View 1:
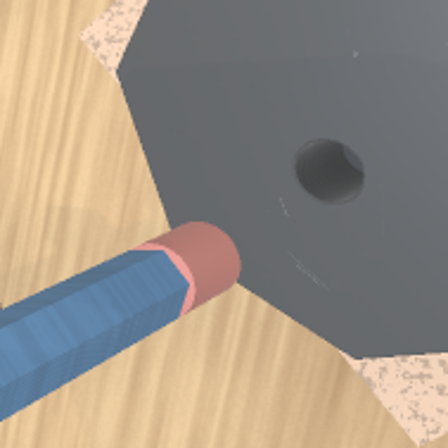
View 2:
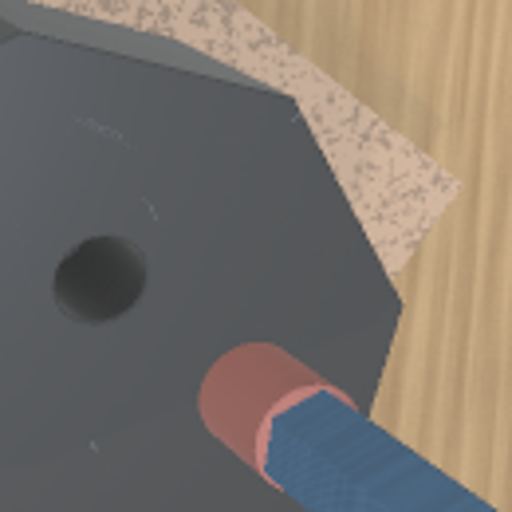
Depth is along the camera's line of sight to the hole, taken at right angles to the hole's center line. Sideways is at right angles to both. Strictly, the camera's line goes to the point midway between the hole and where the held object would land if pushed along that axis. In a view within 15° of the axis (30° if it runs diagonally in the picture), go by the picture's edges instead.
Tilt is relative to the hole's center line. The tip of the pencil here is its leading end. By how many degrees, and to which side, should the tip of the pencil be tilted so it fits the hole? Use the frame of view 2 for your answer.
2° to the right

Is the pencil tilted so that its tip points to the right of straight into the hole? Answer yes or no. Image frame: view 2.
no

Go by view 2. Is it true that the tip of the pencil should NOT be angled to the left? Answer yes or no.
yes

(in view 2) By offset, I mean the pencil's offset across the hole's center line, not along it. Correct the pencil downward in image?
Yes
